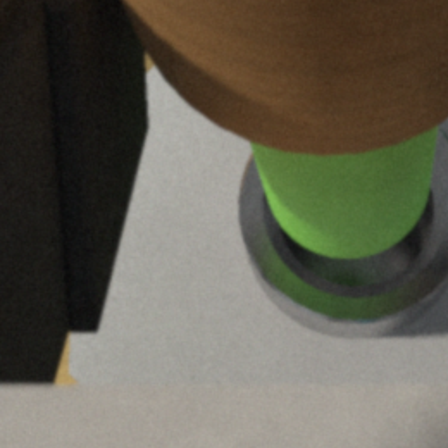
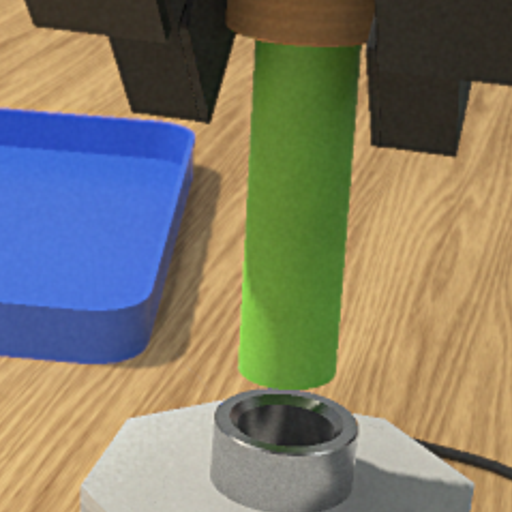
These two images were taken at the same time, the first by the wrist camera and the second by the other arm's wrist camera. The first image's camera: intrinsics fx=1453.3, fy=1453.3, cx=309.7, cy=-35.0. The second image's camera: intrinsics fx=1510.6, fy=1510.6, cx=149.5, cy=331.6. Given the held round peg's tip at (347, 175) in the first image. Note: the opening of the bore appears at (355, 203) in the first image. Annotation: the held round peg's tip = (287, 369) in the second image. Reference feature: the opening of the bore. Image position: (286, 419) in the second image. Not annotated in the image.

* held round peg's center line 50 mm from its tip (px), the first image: (334, 30)
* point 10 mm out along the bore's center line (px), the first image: (357, 184)
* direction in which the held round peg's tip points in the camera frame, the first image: [0.04, 0.37, 0.93]
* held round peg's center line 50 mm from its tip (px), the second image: (303, 115)
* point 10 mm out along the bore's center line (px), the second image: (291, 372)
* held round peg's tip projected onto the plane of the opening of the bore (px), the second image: (282, 416)
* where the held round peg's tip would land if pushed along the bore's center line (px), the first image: (346, 196)

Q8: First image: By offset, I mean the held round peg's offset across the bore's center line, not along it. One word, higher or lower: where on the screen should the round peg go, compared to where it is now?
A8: lower

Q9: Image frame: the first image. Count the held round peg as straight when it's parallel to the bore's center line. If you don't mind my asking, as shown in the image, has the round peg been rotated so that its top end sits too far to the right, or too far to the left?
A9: Its top end sits 1.8° too far to the left.

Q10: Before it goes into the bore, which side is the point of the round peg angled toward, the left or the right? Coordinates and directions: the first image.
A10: It's angled toward the right.

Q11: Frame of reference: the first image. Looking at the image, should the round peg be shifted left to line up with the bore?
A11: No

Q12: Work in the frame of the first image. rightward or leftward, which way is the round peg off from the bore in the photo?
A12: leftward

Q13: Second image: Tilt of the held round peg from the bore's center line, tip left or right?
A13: right

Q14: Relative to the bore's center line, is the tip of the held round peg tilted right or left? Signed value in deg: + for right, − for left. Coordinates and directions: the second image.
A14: 1.8
